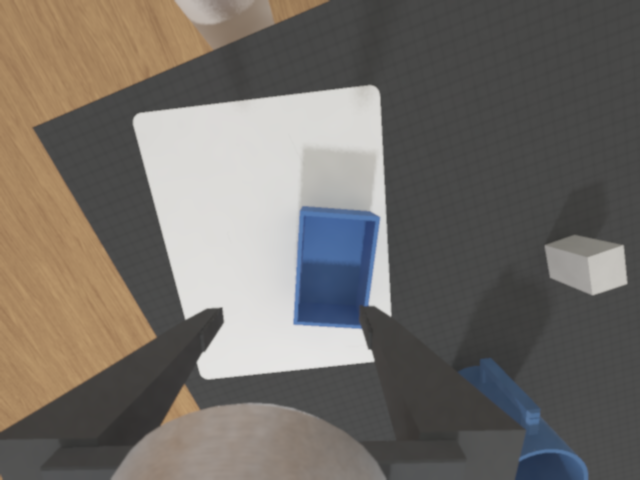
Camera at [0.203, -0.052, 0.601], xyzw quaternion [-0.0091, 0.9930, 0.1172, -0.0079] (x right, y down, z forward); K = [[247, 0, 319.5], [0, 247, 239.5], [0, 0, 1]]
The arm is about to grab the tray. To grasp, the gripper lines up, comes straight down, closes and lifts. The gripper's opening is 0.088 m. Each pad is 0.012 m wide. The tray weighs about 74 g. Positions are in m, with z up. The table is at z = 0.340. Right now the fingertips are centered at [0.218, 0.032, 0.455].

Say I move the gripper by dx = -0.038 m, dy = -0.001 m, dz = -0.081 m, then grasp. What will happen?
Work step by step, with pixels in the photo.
Open fingertips: [293, 269] and [383, 268]
Their height above the table: 0.034 m
Way in: clear.
The fingers overlap it by 0.010 m from their tips.
Width at the pads: 0.072 m
Once gripped, the pads press on it about 5° from head-on.
Weight: about 74 g
Center of mass: [332, 264], 0.001 m horizontally from the middle of where it's gripped
The pads can hold that.
Answer: It's held firmly, and lifts cleanly.
